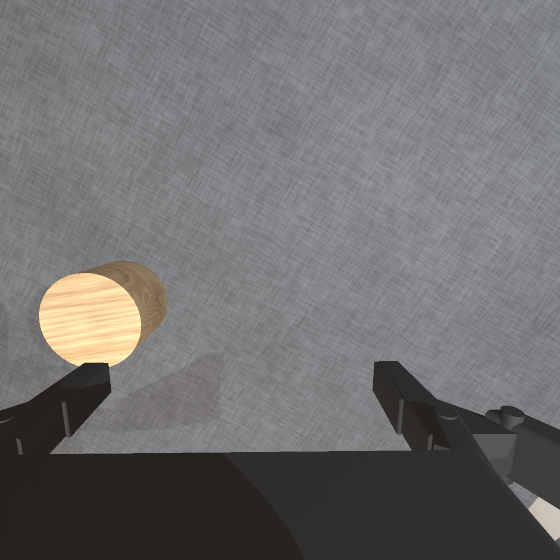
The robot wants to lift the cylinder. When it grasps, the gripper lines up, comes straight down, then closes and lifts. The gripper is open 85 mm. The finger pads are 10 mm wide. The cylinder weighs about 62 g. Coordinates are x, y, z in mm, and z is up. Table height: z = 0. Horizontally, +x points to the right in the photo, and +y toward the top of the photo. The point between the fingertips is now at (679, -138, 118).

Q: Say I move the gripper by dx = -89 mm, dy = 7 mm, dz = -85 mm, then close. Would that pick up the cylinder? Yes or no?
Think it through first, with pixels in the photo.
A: Open fingertips: (23, 293) and (174, 293)
Their height above the table: 33 mm
Way in: clear.
The fingers overlap it by 12 mm from their tips.
Width at the pads: 51 mm
Once gripped, the pads press on it about 15° from head-on.
Weight: about 62 g
Center of mass: (110, 310), 13 mm horizontally from the middle of where it's gripped
The pads can hold that.
Answer: Yes

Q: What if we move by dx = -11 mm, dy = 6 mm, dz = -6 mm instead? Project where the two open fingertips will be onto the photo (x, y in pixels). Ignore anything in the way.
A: (85, 352) and (337, 351)

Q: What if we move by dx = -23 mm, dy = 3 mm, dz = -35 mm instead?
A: (94, 330) and (295, 330)

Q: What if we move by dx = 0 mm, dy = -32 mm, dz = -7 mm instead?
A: (129, 448) and (362, 445)

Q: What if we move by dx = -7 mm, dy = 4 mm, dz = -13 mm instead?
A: (107, 348) and (343, 347)

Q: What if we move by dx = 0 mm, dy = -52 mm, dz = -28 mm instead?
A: (153, 454) and (347, 452)

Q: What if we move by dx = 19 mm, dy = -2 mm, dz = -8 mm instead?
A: (177, 369) and (420, 368)

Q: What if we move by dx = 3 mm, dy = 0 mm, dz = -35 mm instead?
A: (158, 337) and (356, 337)
